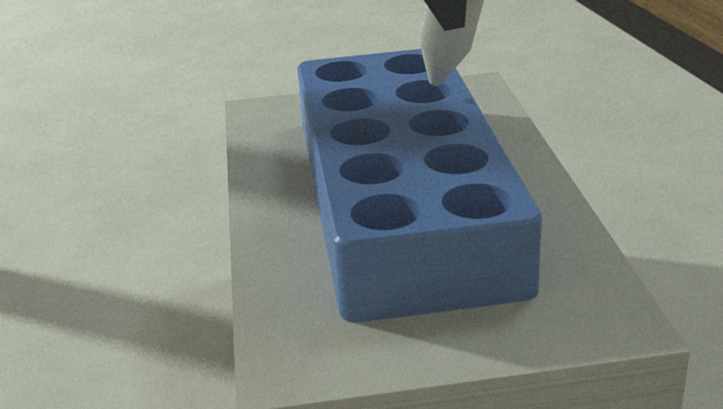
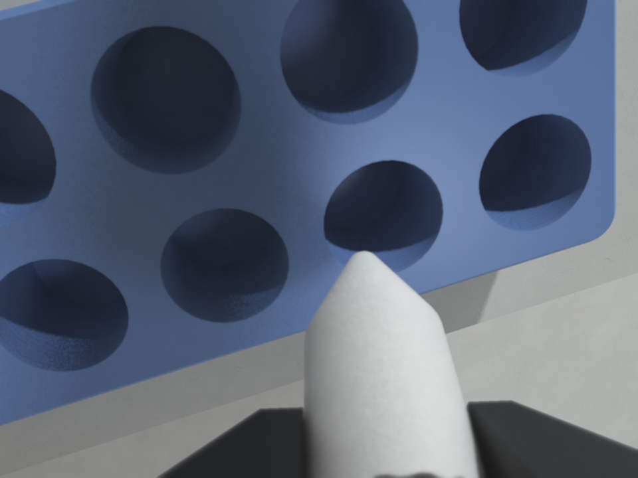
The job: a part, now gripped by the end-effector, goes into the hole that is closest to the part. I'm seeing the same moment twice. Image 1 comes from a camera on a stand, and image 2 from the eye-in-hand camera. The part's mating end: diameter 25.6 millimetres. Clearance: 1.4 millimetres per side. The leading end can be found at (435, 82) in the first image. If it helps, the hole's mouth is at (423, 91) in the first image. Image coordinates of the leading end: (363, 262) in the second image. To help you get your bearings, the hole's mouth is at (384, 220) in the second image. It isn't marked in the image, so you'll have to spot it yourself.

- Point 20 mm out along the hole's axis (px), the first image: (422, 54)
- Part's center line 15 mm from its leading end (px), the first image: (441, 56)
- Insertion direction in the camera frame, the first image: [0.06, 0.86, 0.51]
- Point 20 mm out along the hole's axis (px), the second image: (414, 256)
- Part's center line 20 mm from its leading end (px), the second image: (372, 329)
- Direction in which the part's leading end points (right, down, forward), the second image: [-0.02, -0.59, 0.81]
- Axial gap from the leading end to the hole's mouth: 7.9 mm
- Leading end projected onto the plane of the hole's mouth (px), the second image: (354, 248)
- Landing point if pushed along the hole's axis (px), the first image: (435, 96)
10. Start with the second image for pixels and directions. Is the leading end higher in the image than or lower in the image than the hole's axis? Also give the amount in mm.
6.4 mm lower
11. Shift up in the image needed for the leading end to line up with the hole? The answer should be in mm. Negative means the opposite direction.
6.4
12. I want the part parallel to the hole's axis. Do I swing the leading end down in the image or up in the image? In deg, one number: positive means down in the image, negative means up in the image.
13
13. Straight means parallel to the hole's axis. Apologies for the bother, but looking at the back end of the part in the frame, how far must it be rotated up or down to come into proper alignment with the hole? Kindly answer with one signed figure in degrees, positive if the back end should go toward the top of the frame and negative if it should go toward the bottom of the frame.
+13°
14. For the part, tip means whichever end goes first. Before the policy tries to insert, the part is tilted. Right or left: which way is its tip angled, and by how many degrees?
Right, 9 degrees
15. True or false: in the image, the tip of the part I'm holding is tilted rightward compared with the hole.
True
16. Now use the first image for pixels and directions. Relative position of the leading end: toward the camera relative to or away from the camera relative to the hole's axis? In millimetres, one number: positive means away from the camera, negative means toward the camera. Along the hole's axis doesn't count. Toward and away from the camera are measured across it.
-7.2
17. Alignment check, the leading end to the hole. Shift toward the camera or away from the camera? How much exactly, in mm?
7.2 mm away
